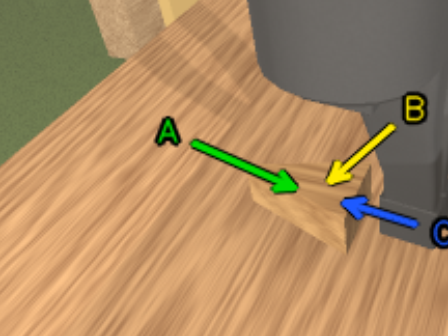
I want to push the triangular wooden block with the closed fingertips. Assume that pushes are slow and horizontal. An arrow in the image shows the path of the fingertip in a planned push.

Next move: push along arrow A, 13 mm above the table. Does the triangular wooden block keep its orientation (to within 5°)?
No.
